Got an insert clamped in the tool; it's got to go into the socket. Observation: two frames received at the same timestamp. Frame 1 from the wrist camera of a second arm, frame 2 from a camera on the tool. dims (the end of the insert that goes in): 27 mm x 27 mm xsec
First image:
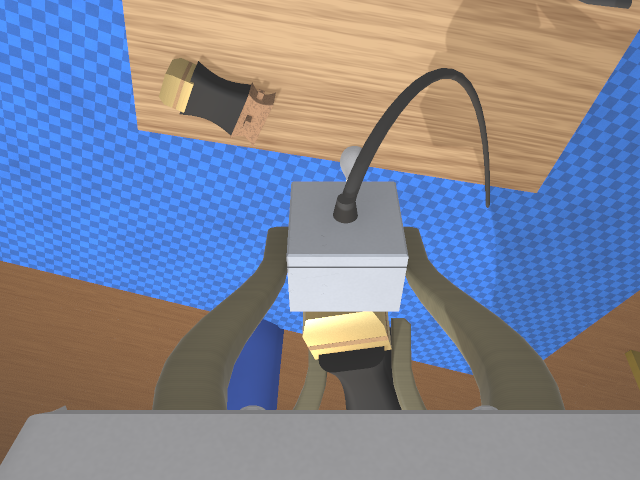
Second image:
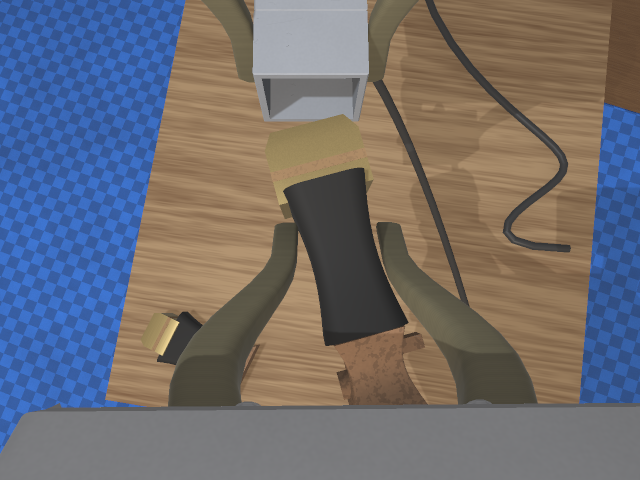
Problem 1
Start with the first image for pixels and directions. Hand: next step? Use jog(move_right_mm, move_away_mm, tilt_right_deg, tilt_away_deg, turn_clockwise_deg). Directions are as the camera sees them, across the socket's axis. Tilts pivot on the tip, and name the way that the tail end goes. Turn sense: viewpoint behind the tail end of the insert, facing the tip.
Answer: jog(1.4, -2.2, -15, -5, 1)
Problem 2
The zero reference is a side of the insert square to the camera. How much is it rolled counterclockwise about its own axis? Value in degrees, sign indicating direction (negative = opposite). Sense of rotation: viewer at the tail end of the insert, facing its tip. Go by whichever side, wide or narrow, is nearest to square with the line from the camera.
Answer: 17
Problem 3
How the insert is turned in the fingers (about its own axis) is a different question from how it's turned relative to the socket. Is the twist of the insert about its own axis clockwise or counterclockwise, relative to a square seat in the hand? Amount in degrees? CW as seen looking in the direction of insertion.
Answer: 0 degrees
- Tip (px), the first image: (337, 287)
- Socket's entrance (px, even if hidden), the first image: (342, 272)
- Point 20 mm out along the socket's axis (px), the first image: (340, 311)
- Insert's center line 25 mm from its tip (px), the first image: (353, 326)
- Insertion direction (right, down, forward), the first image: [0.00, -0.72, -0.70]
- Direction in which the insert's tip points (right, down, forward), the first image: [-0.26, -0.64, -0.72]
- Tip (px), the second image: (307, 135)
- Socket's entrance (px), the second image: (311, 100)
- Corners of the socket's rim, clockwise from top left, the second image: (261, 78), (360, 78), (352, 119), (270, 119)
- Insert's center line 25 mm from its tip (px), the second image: (329, 213)
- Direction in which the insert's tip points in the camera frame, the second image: [-0.27, -0.96, 0.10]
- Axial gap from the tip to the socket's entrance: 10.2 mm
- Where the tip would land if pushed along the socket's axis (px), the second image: (307, 103)
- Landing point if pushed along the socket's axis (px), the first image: (338, 266)
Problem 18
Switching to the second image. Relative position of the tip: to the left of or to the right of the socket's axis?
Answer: Left
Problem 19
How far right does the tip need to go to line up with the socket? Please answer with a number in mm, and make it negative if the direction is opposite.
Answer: 1.3
